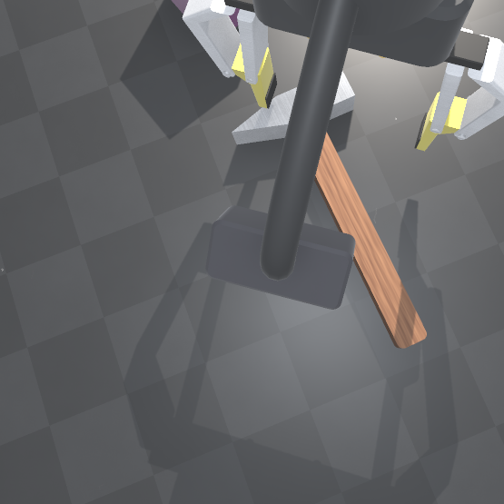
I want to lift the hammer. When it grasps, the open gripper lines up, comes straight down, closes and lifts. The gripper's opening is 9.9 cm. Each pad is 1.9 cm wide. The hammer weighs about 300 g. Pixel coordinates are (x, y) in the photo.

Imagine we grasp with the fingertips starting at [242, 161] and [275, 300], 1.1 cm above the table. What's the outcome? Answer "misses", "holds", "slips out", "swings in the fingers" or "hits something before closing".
misses
